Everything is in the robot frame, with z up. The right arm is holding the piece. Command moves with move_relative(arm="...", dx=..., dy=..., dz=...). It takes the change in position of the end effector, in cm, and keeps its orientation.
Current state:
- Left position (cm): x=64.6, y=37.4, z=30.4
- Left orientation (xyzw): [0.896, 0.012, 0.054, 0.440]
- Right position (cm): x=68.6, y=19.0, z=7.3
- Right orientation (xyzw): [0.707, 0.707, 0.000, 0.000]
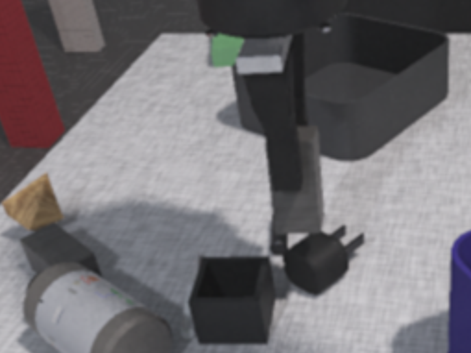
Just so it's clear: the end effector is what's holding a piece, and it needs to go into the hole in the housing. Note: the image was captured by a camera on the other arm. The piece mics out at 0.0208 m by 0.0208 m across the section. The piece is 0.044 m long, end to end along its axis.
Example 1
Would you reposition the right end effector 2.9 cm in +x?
move_relative(arm="right", dx=2.9, dy=0.0, dz=0.0)
